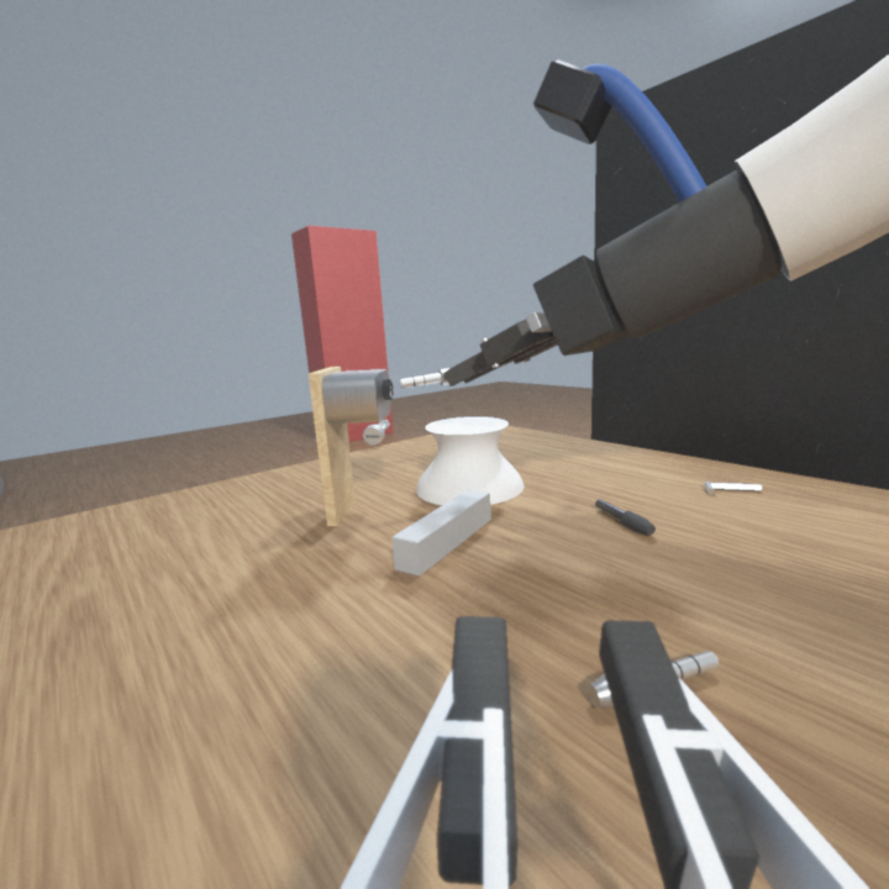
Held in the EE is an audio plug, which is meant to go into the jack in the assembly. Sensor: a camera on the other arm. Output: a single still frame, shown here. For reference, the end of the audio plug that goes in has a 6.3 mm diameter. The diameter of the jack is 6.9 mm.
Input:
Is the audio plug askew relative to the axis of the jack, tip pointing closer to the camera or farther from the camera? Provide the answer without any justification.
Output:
Closer

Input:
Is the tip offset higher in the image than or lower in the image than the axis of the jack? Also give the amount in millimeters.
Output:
3.4 mm higher

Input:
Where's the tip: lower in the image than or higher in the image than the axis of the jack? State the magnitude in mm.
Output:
3.4 mm higher

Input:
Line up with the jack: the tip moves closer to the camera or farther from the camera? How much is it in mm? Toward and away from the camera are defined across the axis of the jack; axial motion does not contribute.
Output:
Hard to tell from this view: somewhere between 14.0 mm closer and 4.0 mm farther. I'd look again from closer, or from another side.

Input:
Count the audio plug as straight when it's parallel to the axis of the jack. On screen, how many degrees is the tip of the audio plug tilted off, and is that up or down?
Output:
6°, down
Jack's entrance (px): [391, 389]
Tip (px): [399, 384]
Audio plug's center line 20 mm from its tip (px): [427, 379]
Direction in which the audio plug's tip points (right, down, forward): [-0.93, 0.20, -0.32]
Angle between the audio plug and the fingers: 51°

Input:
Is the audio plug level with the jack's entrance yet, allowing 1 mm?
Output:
No
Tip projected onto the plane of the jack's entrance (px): [391, 384]
